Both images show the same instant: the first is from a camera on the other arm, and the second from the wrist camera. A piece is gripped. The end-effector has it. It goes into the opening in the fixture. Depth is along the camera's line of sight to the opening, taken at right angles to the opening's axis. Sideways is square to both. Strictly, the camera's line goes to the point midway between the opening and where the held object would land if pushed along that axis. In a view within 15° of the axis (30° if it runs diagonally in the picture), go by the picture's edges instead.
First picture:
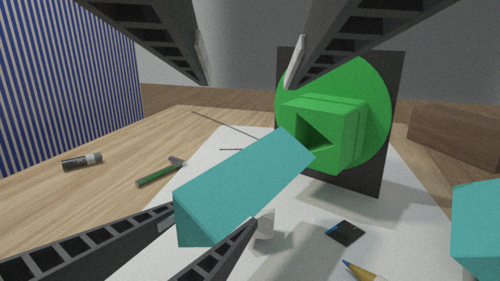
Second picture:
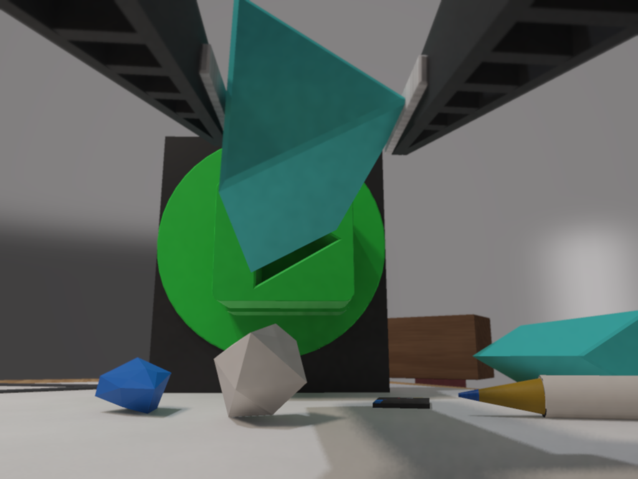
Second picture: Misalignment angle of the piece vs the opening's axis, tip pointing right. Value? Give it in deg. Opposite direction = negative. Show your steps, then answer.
Tip at (281, 227)
50 mm back along its center line: (283, 198)
If it were straight, that would be at (276, 192)
The difference has a component of 7.4 px right
At about 2.79 px/mm, that's 7.4 / 2.79 = 2.7 mm
Its tail end leans asin(2.7 / 50) = 3° that way, so its tip points left
Answer: -3
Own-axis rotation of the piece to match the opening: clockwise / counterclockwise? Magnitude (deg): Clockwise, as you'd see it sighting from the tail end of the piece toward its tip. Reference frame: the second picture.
Counterclockwise, 2 deg
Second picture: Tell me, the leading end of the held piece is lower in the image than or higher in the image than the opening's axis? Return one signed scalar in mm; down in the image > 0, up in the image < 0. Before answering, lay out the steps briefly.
Tip at (281, 227), opening at (284, 238)
Gap along the axis ≈ 31.3 mm
Pushed straight in, it lands at (284, 242)
Its miss has a component of 3.3 px down in the image
Scale that way ≈ 1.9 px/mm
Offset = 3.3 / 1.9 = 1.7 mm
Answer: +1.7
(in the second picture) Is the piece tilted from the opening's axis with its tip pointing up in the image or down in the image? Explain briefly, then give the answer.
Tip at (281, 227)
50 mm back along its center line: (283, 198)
If it were straight, that would be at (276, 192)
The difference has a component of 5.6 px down in the image
At about 2.66 px/mm, that's 5.6 / 2.66 = 2.1 mm
Its tail end leans asin(2.1 / 50) = 2° that way, so its tip points up in the image
Answer: Up
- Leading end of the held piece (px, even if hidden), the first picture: (292, 149)
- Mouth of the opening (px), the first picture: (307, 138)
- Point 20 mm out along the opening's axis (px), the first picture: (298, 144)
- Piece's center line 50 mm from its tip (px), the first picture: (264, 171)
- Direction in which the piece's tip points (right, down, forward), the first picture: [0.56, -0.32, 0.76]
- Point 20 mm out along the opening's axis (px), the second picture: (282, 229)
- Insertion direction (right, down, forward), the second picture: [-0.03, 0.22, 0.97]
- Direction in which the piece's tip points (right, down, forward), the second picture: [-0.08, 0.18, 0.98]
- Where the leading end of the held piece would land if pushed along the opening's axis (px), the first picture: (307, 140)
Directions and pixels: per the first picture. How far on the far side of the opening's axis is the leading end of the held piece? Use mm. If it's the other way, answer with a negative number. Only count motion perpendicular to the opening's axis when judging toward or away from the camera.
+1.0
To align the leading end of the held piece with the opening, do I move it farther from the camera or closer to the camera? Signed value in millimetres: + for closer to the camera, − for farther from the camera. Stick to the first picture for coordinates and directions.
+1.0
